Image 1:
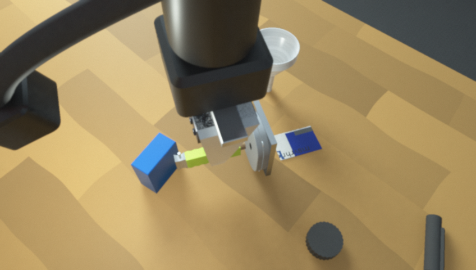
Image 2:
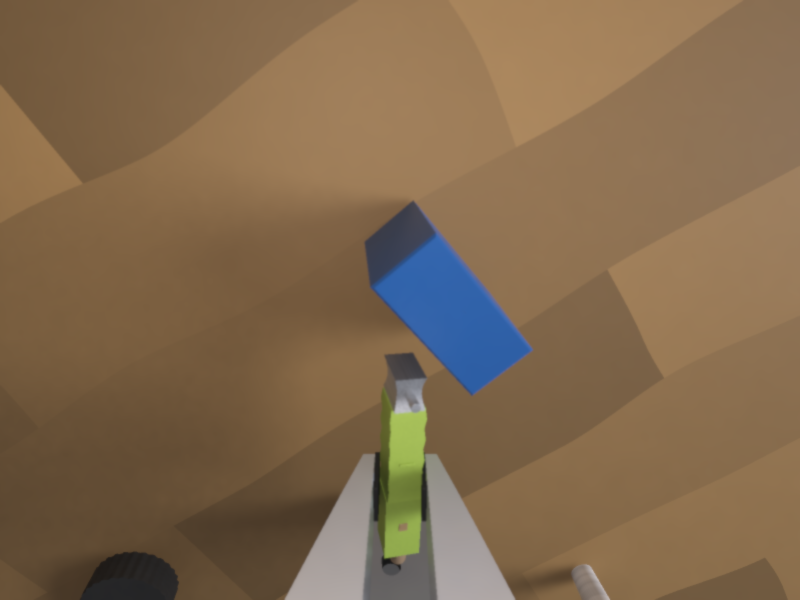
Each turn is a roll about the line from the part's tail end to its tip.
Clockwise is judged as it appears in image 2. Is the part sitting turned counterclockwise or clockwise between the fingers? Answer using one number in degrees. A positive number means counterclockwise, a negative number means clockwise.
12.9
